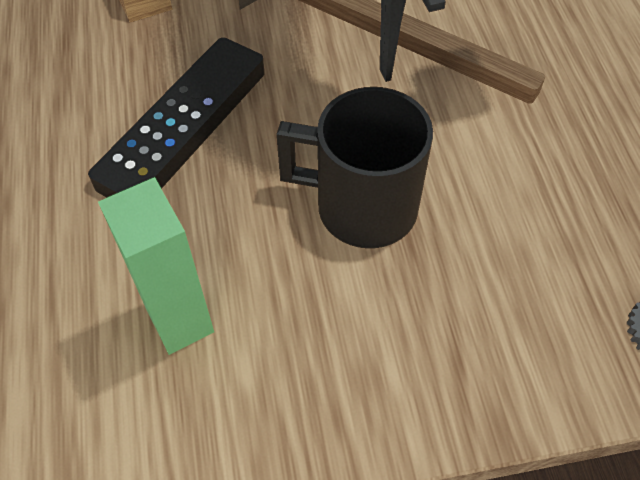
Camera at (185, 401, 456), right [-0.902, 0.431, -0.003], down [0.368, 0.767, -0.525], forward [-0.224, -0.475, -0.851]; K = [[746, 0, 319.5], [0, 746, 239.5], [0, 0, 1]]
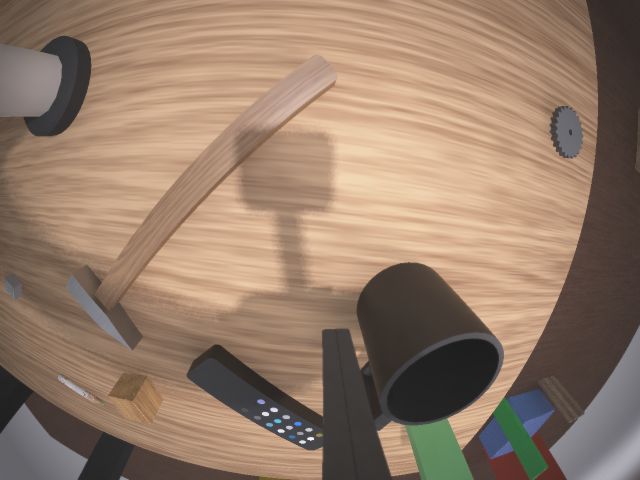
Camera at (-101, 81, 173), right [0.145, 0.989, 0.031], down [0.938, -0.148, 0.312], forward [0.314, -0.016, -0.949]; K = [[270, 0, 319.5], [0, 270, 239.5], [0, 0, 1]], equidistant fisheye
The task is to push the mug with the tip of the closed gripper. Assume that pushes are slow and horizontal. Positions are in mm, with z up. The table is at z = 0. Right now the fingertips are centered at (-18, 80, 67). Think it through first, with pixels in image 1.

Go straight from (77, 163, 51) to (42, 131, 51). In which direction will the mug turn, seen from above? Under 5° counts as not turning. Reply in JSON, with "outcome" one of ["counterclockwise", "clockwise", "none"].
Center of mass: (362, 174)
Path: (314, 225) to (340, 170)
Looking along the push, its line passes 12 mm left of the center of mass.
Pushing on the left turns it clockwise.
Answer: {"outcome": "clockwise"}
